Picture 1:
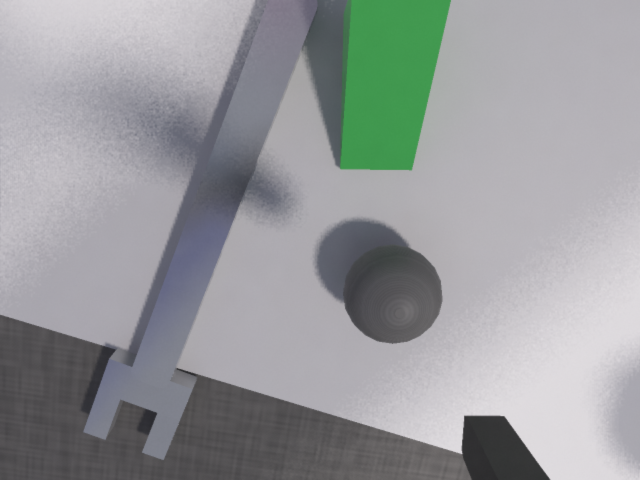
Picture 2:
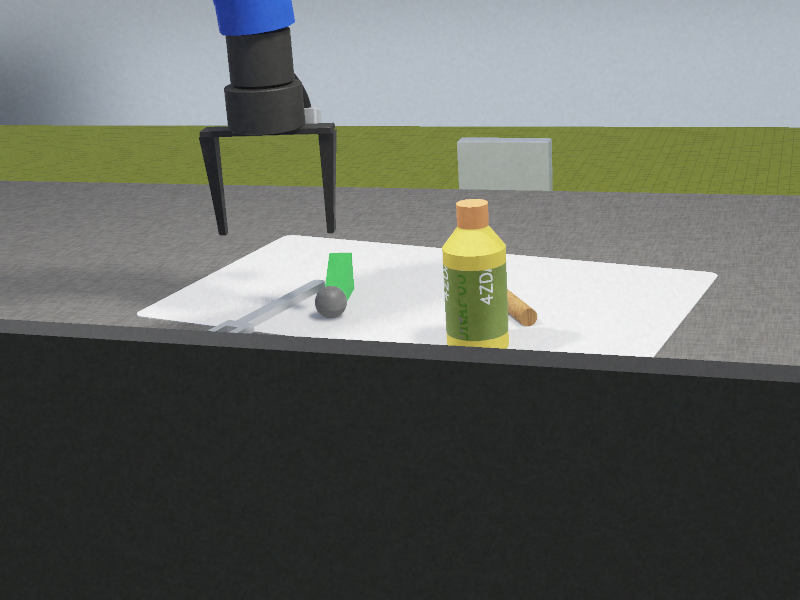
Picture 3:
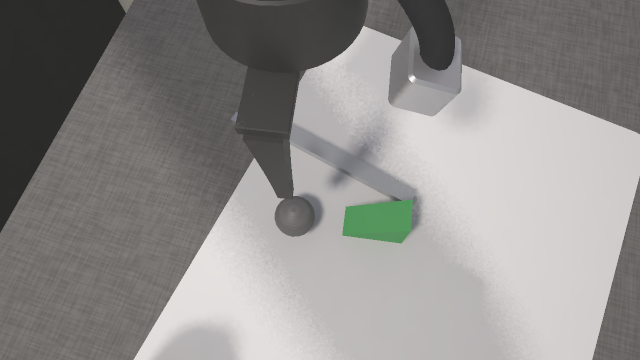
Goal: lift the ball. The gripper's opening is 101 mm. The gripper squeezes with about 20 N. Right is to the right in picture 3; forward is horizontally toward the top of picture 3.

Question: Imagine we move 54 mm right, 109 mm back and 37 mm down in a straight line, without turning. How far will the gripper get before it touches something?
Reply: All the way
